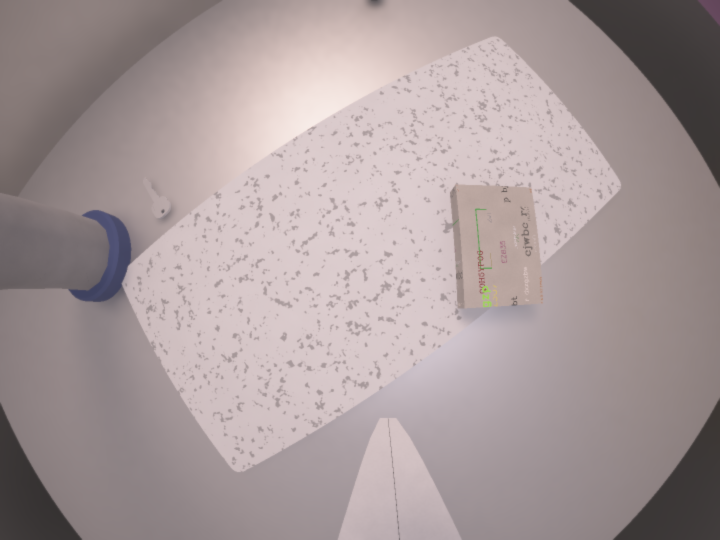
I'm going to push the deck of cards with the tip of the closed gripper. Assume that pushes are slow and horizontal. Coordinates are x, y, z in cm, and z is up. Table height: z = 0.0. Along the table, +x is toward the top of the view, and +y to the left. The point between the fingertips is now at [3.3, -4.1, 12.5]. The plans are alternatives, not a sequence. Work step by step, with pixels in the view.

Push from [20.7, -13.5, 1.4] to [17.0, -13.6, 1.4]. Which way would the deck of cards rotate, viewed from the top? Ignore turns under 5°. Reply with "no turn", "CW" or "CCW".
Center of mass: [497, 246]
Path: [486, 158] to [492, 199]
Looking along the push, its line passes 0.2 cm right of the center of mass.
That leaves almost no lever to turn it.
Answer: no turn

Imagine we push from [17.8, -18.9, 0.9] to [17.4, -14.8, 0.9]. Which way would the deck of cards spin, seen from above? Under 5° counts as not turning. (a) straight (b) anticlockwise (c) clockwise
Center of mass: [497, 246]
Path: [543, 195] to [502, 197]
Looking along the push, its line passes 4.1 cm right of the center of mass.
Pushing on the right turns it counterclockwise.
Answer: b

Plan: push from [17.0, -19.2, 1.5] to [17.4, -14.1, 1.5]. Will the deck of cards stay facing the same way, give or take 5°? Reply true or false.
Center of mass: [497, 246]
Path: [550, 203] to [498, 195]
Looking along the push, its line passes 4.2 cm right of the center of mass.
Pushing on the right turns it counterclockwise.
Answer: false

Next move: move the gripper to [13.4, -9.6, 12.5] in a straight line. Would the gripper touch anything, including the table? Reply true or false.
Path of the gripper's tip: [386, 430] to [505, 195]
Height above the table: 12.5 cm to 12.5 cm
Nothing is in the way.
Answer: false

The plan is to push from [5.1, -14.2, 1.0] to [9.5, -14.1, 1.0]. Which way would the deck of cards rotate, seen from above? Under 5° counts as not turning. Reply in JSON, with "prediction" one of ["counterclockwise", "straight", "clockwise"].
Center of mass: [497, 246]
Path: [502, 347] to [501, 292]
Looking along the push, its line passes 0.1 cm right of the center of mass.
That leaves almost no lever to turn it.
Answer: {"prediction": "straight"}

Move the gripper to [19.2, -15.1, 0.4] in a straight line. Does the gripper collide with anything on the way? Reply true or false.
Path of the gripper's tip: [386, 430] to [501, 179]
Height above the table: 12.5 cm to 0.4 cm
After 19.4 cm, a finger hits the deck of cards at [495, 206].
Answer: true

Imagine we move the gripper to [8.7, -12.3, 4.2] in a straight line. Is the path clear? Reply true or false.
Path of the gripper's tip: [386, 430] to [497, 303]
Height above the table: 12.5 cm to 4.2 cm
Nothing is in the way.
Answer: true
